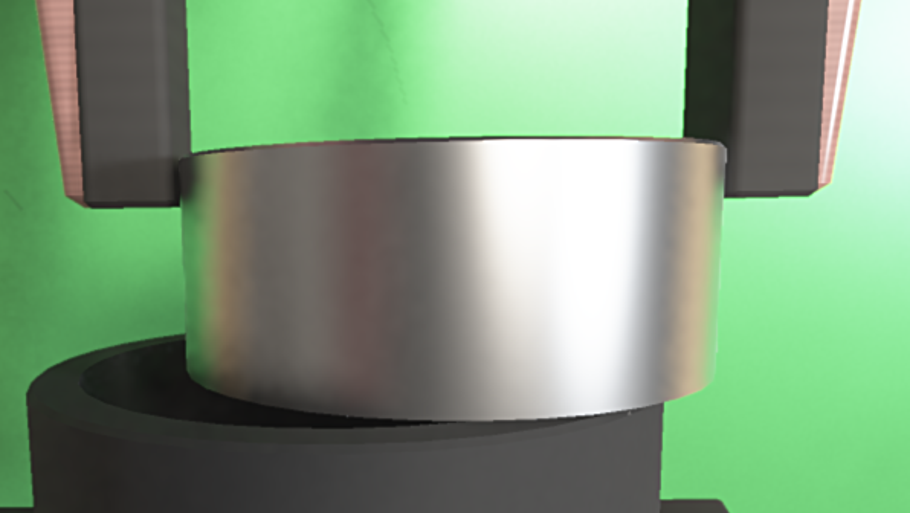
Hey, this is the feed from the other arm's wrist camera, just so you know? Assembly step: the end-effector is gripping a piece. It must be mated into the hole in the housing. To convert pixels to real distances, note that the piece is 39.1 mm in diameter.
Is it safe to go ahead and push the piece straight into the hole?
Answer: No. Move the piece 8 mm to the left and 1 mm nearer to the camera. Then guide it straight in.

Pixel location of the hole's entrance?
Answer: (343, 363)

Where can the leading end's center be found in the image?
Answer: (441, 358)

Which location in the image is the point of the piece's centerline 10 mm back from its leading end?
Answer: (442, 228)

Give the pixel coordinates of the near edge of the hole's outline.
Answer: (324, 428)

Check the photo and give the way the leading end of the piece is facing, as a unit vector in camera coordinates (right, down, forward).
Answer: [0.02, 0.99, 0.14]

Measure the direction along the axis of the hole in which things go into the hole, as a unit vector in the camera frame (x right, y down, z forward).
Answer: [0.02, 0.99, 0.14]

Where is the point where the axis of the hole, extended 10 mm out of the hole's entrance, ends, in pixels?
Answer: (341, 232)

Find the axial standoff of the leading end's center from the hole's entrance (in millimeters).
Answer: 0 mm

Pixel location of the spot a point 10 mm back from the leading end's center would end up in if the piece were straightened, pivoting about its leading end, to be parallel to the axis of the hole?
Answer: (442, 228)

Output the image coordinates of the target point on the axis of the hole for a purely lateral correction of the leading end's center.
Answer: (343, 361)

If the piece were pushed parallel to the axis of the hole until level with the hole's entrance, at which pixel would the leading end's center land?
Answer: (441, 360)

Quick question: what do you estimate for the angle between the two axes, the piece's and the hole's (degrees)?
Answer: 0.0°
